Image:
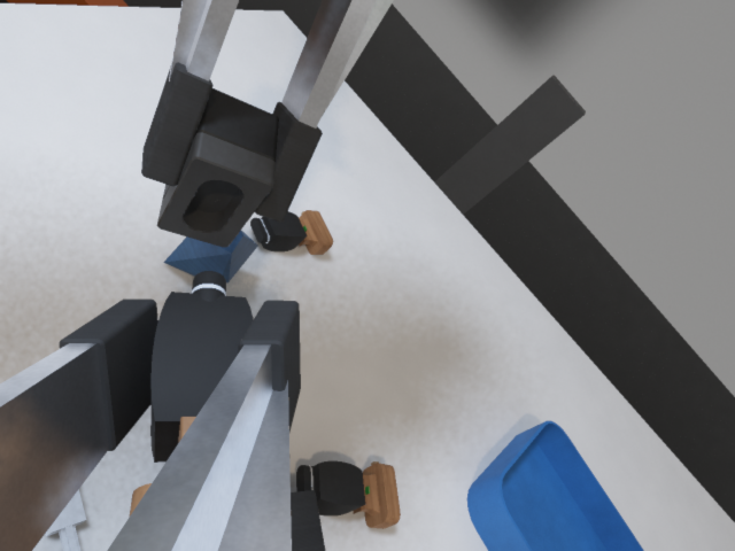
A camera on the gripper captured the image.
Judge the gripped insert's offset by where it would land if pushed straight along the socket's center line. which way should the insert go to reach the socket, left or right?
left
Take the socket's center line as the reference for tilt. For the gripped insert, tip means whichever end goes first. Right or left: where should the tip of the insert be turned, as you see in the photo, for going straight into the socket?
right
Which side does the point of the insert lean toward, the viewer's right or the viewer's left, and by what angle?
The viewer's left, 2.9°
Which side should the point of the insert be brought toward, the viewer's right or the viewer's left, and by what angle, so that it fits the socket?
The viewer's right, 2.9°
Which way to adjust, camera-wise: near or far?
Near.
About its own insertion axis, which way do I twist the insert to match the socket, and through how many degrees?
Clockwise, through 15.3 degrees.
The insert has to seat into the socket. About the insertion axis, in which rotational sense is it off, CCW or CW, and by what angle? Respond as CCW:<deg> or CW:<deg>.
CCW:15.3
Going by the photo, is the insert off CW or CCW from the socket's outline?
It's off 15.3° CCW.
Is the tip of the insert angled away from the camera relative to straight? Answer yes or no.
yes
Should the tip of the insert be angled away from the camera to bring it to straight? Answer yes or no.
no
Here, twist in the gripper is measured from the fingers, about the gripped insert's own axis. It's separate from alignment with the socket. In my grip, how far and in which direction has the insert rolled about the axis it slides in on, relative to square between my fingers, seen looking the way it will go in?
16.0° clockwise
